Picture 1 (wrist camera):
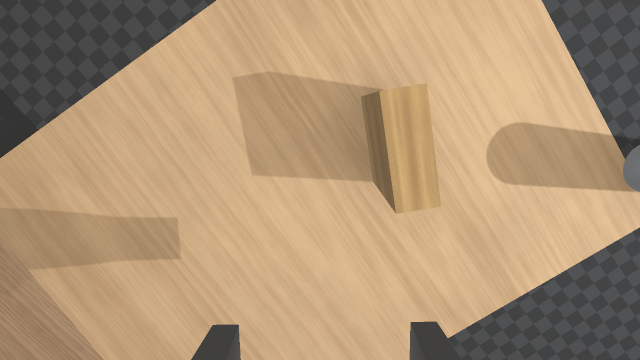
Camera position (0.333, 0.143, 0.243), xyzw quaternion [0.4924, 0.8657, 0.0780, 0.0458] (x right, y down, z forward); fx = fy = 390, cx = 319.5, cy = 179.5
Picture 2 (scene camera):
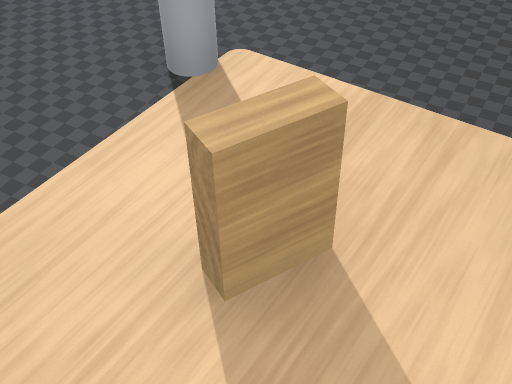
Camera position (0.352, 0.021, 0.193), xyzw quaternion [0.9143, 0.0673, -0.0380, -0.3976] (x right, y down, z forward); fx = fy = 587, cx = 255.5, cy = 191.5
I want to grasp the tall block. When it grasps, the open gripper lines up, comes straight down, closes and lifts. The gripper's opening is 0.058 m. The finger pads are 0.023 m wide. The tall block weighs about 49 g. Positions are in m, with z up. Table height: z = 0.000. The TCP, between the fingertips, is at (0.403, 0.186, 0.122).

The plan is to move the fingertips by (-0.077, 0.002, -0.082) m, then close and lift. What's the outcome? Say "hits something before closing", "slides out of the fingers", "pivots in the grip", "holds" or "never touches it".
holds
